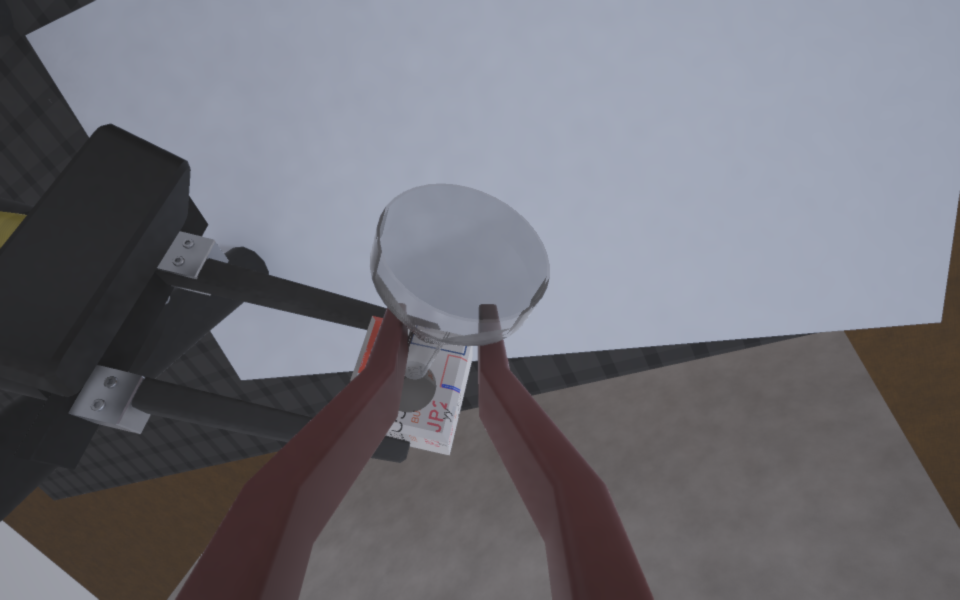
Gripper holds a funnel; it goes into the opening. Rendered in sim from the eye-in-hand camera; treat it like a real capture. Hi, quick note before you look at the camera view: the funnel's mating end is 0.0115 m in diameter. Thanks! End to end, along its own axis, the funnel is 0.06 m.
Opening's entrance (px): (409, 386)
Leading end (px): (413, 366)
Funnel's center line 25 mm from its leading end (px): (431, 326)
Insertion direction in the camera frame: [-0.03, 0.44, 0.90]
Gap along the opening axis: 7.4 mm
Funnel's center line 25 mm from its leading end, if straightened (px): (406, 338)
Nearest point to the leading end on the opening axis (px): (407, 379)
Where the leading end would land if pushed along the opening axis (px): (415, 373)
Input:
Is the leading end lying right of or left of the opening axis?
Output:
Right
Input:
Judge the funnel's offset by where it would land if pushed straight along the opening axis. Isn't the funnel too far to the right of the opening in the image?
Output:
Yes
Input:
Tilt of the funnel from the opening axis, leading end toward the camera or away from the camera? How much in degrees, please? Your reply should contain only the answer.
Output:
5 degrees toward
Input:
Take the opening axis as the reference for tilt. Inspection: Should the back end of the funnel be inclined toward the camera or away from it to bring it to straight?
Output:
The back end should be inclined 5° toward the camera.
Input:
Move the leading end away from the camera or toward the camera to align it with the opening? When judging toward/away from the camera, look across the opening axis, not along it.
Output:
Toward
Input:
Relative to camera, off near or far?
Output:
Far
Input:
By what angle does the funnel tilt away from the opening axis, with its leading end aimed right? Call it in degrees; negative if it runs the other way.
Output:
-19
